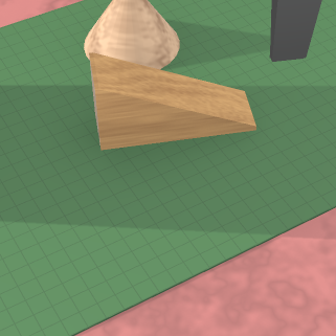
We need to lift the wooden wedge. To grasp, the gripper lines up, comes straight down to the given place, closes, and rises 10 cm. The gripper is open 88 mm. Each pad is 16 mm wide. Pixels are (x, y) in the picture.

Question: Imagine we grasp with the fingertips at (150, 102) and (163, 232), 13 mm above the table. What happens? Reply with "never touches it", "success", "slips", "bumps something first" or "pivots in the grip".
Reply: bumps something first
